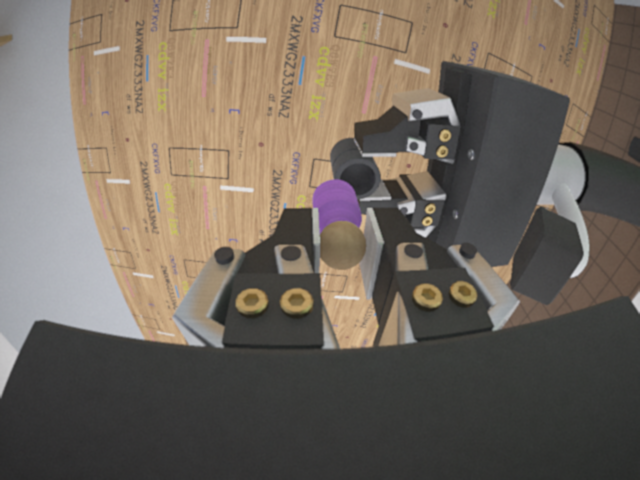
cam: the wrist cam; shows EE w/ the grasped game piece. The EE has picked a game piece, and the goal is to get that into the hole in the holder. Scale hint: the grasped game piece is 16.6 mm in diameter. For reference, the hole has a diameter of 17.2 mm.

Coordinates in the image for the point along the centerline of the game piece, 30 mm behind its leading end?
(342, 247)
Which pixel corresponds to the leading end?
(334, 198)
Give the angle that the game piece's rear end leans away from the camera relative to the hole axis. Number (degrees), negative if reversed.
-2
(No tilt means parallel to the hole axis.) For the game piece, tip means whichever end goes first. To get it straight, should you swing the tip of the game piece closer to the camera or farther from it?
closer
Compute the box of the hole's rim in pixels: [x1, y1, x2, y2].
[339, 163, 375, 195]
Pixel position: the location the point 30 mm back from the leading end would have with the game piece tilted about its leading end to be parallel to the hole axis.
(341, 250)
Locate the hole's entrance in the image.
(357, 180)
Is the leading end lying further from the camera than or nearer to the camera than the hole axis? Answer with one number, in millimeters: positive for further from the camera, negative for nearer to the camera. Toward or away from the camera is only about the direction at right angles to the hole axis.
-7
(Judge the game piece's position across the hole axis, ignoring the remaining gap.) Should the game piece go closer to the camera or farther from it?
Farther
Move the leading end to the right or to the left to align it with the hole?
right
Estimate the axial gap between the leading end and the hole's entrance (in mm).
23 mm
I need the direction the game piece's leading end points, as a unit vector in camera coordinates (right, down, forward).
[-0.04, -0.61, 0.79]
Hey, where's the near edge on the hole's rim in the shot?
(354, 163)
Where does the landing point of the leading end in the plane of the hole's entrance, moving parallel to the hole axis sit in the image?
(330, 172)
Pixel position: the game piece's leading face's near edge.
(329, 180)
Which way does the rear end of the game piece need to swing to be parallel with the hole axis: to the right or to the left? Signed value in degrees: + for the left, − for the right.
1
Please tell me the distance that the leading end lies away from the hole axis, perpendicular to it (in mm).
14 mm
